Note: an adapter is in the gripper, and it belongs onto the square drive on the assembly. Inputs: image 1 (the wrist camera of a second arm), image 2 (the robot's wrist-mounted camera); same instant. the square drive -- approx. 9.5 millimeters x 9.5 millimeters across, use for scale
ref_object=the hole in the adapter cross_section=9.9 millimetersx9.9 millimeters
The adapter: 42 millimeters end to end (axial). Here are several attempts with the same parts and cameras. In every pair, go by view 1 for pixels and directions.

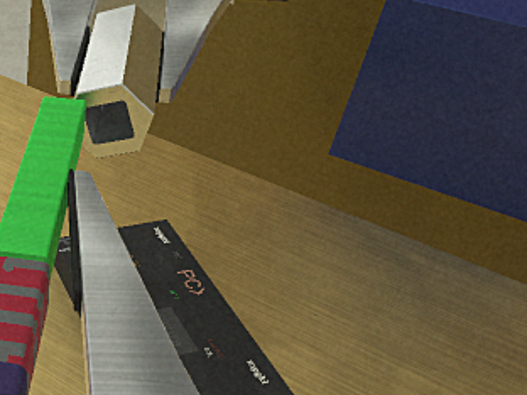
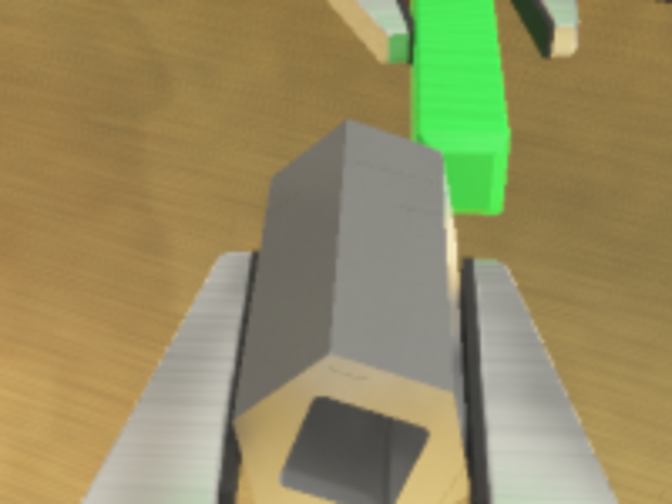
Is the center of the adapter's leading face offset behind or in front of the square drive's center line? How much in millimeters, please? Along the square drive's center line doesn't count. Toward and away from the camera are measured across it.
behind, 1.0 mm
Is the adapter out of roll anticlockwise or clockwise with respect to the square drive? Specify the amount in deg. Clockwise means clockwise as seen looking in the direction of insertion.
clockwise, 18°
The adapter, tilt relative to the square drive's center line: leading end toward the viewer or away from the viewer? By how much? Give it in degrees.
away, 2°
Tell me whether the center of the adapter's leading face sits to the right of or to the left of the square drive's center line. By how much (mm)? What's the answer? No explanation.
right, 10.0 mm
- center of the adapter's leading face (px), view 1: (108, 123)
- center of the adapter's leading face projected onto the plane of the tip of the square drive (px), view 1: (107, 127)

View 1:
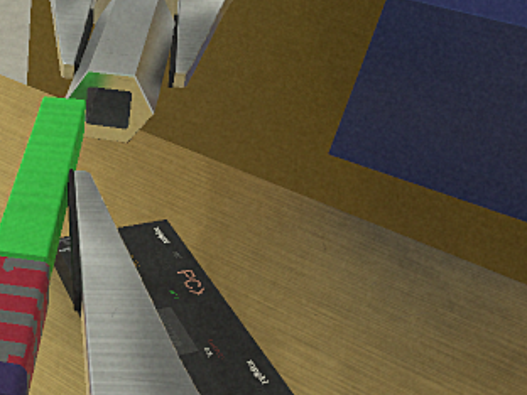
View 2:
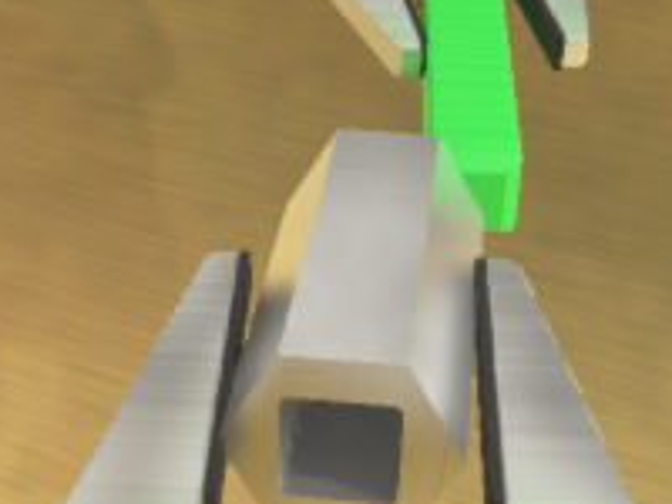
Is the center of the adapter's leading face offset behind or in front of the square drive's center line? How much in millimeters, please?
in front, 1.9 mm
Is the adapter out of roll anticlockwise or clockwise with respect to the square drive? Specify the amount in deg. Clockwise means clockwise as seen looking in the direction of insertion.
0°
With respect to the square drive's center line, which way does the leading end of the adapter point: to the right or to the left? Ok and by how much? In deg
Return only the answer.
left, 4°
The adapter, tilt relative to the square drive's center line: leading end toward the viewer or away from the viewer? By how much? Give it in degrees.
away, 5°
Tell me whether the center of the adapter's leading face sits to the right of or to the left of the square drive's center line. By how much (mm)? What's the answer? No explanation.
right, 9.1 mm
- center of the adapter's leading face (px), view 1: (108, 108)
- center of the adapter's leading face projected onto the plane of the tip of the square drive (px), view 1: (106, 115)

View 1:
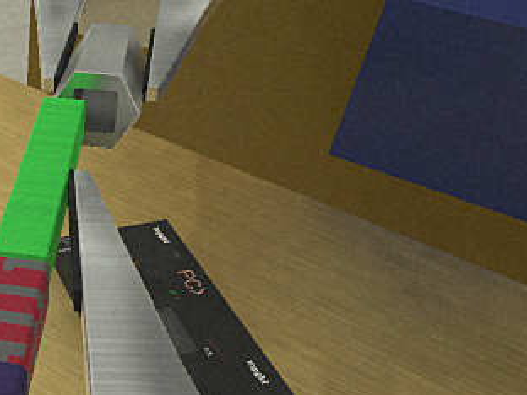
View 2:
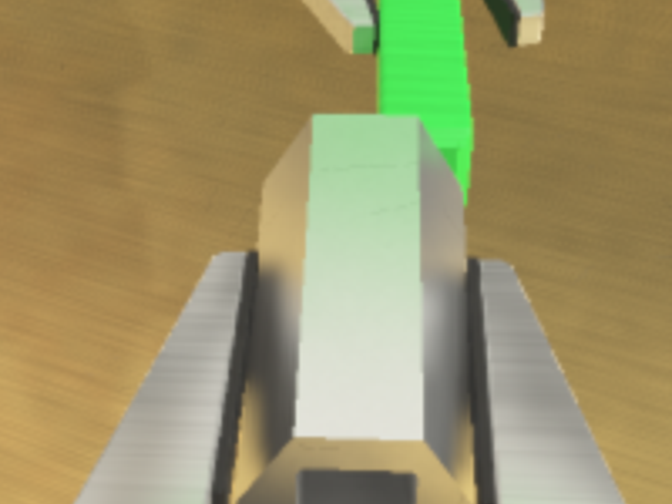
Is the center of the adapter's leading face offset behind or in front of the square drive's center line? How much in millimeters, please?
in front, 1.2 mm
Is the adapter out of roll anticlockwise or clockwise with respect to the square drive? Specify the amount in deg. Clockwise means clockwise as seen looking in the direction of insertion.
0°
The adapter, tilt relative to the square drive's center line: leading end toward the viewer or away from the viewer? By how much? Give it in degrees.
toward, 8°
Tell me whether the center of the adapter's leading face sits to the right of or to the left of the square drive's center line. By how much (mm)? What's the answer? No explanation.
right, 6.2 mm
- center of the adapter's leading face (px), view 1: (94, 111)
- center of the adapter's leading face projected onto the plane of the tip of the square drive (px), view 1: (93, 116)

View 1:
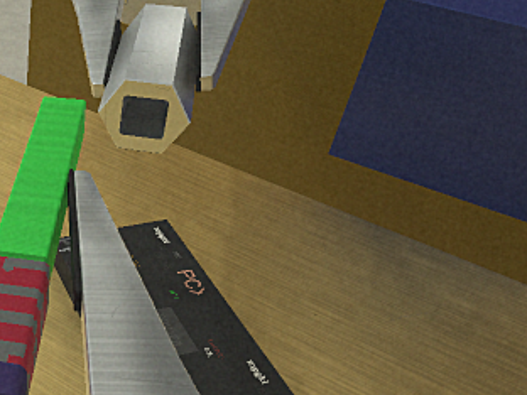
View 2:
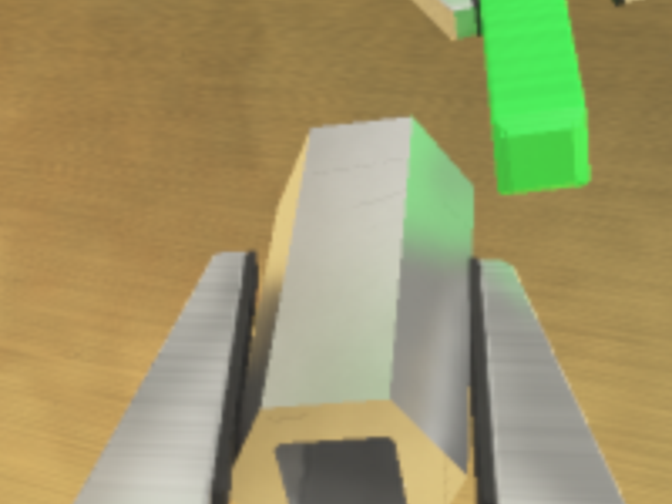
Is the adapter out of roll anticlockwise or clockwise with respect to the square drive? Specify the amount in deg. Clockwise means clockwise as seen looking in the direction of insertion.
anticlockwise, 1°
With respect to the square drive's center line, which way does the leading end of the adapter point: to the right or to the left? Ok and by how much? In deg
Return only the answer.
left, 3°
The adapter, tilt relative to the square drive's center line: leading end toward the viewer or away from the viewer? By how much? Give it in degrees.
away, 1°
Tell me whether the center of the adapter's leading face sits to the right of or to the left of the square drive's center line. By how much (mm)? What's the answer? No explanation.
right, 17.2 mm
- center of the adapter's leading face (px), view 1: (143, 117)
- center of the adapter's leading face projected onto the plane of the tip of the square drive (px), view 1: (142, 122)

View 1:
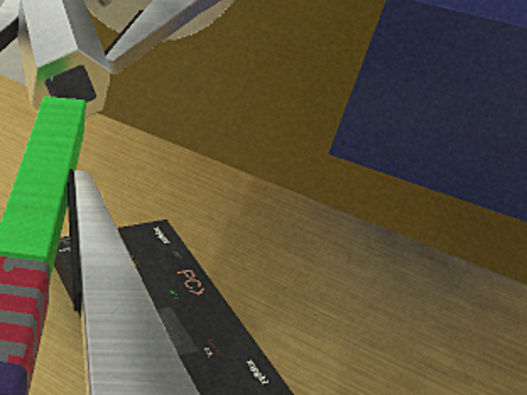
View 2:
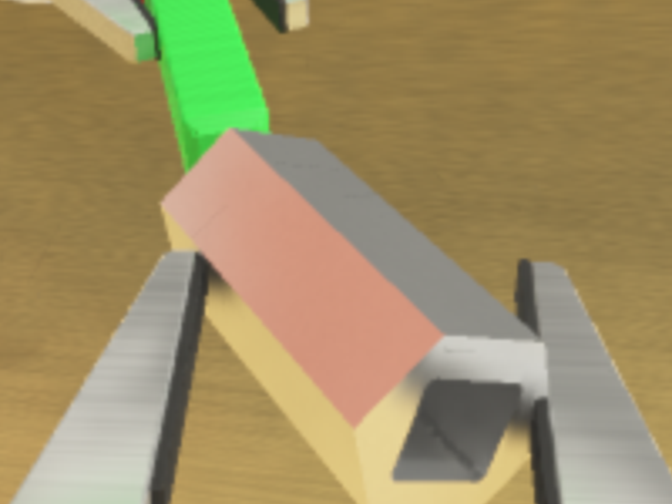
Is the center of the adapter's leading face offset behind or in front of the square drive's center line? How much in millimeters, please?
0.0 mm
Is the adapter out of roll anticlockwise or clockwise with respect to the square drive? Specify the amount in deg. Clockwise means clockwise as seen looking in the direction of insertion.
clockwise, 24°
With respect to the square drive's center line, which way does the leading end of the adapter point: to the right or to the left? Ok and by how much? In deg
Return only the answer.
right, 15°
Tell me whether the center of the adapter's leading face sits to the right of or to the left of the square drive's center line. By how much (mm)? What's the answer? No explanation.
left, 0.1 mm
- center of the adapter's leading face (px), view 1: (70, 89)
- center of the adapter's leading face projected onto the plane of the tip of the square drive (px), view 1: (63, 114)
